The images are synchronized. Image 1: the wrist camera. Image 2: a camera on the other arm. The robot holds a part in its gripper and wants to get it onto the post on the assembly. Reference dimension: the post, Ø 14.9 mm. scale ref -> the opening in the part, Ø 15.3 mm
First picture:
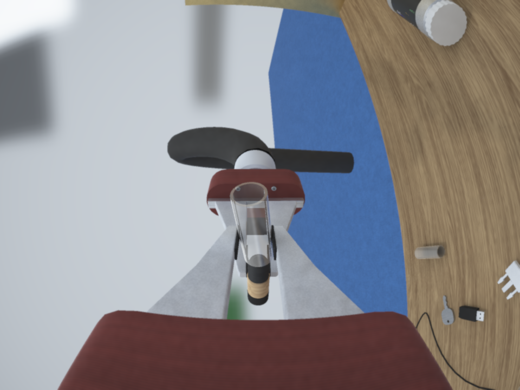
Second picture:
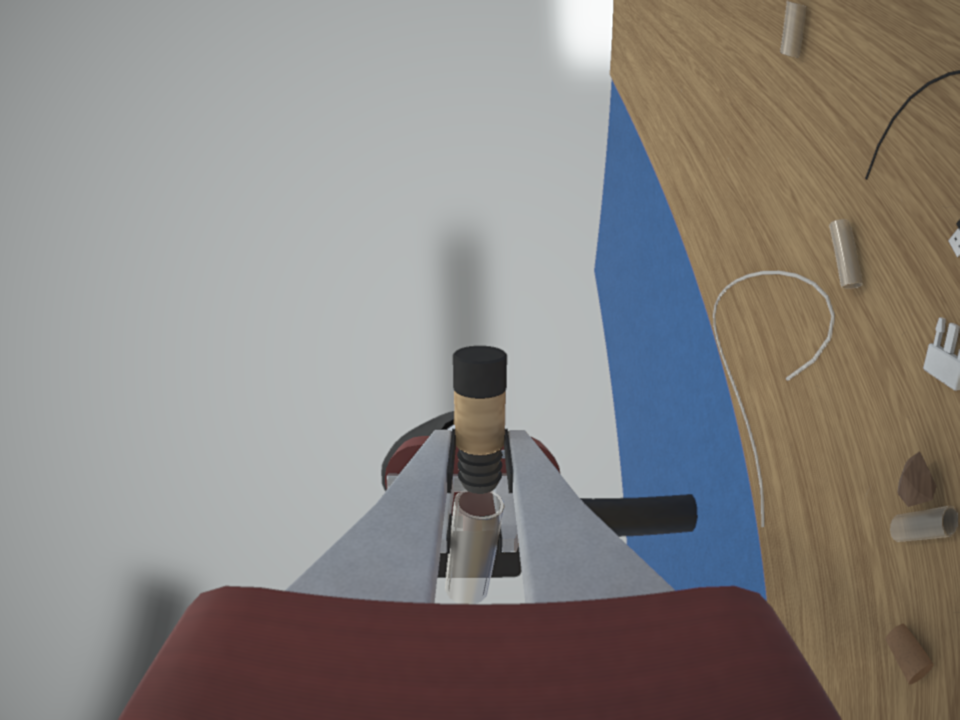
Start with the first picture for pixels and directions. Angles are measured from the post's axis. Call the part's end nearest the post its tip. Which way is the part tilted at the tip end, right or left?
Right
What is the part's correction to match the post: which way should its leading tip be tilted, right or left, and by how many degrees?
Left, 6 degrees
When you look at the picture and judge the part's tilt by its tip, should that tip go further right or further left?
The tip should go further left.
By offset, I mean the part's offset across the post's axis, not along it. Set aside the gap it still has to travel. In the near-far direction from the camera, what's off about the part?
It's too near the camera.
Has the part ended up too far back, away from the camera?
No
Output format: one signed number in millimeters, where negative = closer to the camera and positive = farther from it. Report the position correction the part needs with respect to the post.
4.6
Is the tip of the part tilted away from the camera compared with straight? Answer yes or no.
yes
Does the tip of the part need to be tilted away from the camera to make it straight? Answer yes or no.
no
